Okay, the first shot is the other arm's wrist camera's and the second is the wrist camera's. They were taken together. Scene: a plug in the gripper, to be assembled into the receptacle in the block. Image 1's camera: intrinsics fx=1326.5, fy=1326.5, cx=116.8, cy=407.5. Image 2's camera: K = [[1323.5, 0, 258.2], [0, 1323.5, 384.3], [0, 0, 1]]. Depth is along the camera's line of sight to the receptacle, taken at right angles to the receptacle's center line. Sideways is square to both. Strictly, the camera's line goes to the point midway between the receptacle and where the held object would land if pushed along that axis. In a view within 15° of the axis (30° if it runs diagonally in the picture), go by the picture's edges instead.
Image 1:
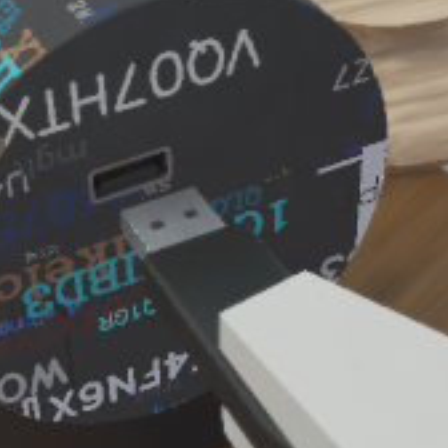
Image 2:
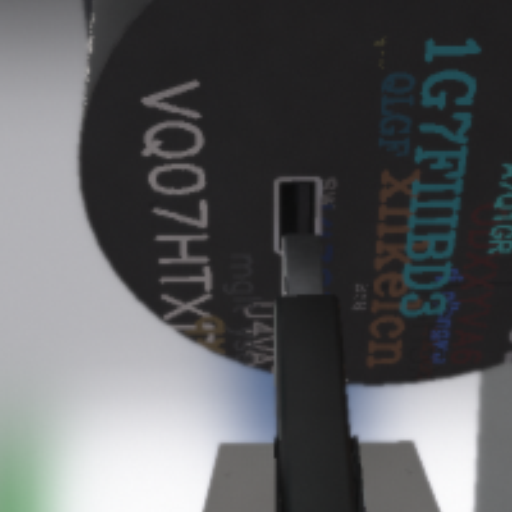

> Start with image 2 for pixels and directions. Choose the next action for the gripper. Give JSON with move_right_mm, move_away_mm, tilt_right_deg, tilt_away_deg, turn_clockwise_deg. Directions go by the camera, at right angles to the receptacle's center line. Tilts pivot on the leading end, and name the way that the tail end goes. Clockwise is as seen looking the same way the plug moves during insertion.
{"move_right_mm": 0.0, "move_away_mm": 0.1, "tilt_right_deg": 0, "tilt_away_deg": 0, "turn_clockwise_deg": 0}
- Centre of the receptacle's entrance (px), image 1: (130, 175)
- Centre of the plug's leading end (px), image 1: (158, 210)
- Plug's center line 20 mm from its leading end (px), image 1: (219, 290)
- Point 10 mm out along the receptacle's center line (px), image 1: (158, 211)
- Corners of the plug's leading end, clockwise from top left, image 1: (119, 210), (194, 185), (195, 209), (121, 234)
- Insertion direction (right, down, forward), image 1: [-0.41, -0.64, 0.65]
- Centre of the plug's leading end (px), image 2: (301, 267)
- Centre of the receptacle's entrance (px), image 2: (297, 216)
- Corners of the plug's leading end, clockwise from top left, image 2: (283, 233), (319, 232), (317, 300), (283, 300)
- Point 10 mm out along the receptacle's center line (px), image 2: (300, 270)
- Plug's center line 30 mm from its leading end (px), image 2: (313, 458)
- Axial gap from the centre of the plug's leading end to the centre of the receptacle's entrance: 9.6 mm
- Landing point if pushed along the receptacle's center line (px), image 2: (297, 215)
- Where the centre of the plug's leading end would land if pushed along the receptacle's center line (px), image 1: (131, 175)
